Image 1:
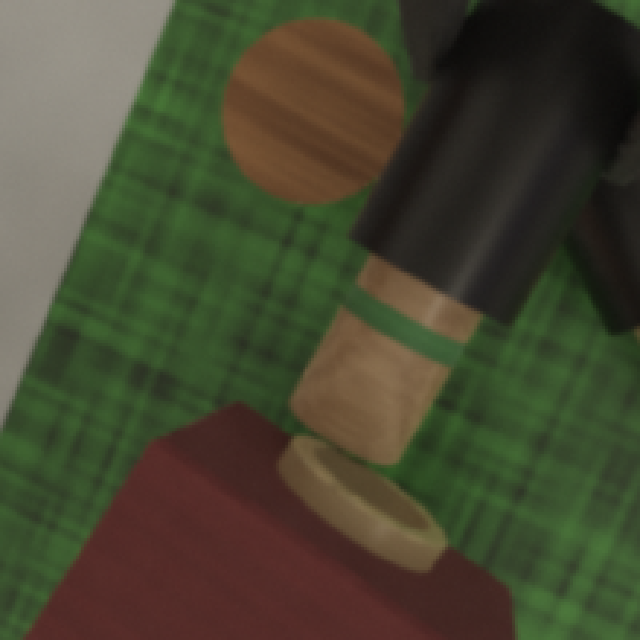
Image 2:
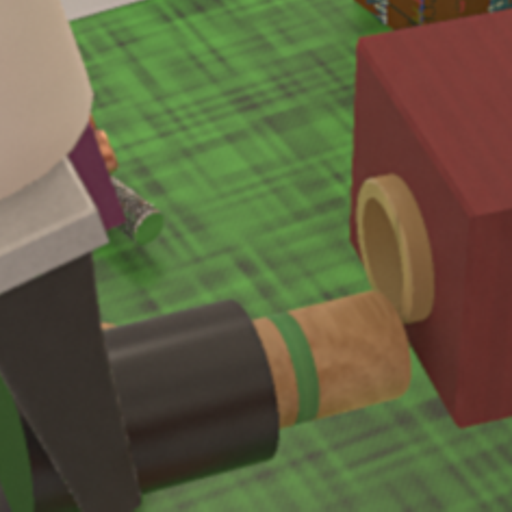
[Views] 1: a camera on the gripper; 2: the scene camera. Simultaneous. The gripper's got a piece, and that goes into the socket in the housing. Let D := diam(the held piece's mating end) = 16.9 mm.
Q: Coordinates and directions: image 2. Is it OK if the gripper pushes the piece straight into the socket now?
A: No. Swing the piece's rear end 4.1° farther from the camera, pivoting on its leading end. Move the piece 13.9 mm up in the image and 3.2 mm closer to the camera. Then slide it straight in.
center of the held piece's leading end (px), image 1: (341, 433)
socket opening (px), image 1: (371, 488)
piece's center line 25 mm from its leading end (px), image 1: (432, 273)
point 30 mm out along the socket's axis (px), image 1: (508, 287)
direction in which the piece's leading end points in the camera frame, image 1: [-0.47, 0.87, 0.15]
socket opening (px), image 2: (382, 251)
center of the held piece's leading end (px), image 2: (388, 343)
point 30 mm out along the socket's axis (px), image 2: (199, 290)
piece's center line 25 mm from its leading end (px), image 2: (240, 381)
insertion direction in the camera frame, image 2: [0.96, -0.16, 0.25]
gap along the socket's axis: 1.4 mm
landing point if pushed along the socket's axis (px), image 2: (396, 341)
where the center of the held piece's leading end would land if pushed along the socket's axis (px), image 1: (336, 441)
